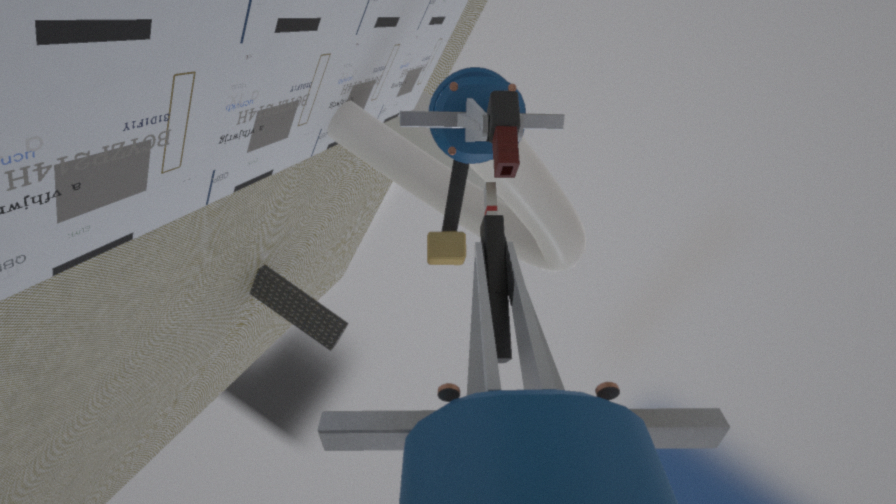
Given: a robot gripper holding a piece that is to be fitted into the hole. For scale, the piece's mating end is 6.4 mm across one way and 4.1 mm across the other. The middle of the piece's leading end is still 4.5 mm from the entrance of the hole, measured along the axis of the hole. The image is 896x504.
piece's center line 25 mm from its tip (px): [492, 242]
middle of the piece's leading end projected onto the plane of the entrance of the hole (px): [489, 176]
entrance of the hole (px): [506, 170]
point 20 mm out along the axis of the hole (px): [509, 215]
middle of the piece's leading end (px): [489, 185]

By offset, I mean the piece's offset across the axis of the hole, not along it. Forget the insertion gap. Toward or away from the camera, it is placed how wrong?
Too far away from the camera

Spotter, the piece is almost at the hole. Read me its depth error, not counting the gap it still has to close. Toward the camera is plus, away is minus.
-3.0 mm

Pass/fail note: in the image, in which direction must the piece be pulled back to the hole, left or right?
Right

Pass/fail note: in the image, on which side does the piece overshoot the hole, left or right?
Left
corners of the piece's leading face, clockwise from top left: [485, 181], [495, 181], [493, 189], [483, 189]

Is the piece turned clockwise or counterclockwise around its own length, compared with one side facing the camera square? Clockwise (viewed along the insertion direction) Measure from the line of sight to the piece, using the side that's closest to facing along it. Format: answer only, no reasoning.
clockwise
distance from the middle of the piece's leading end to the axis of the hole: 0.78 cm
